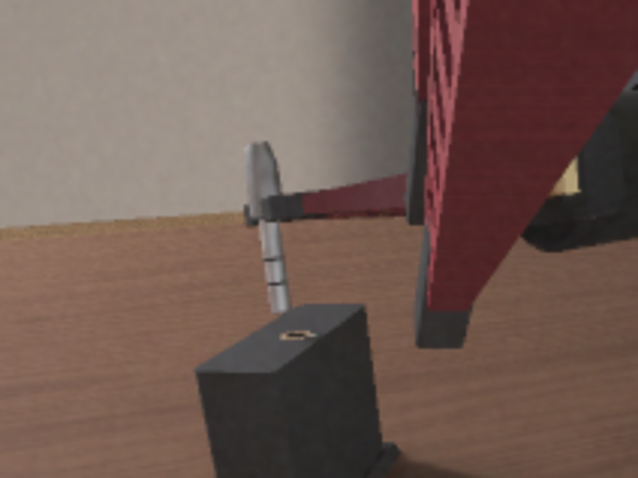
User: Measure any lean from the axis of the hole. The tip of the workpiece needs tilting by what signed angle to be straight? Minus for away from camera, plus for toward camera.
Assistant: -6°
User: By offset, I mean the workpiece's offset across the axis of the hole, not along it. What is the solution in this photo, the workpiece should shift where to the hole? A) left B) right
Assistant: B
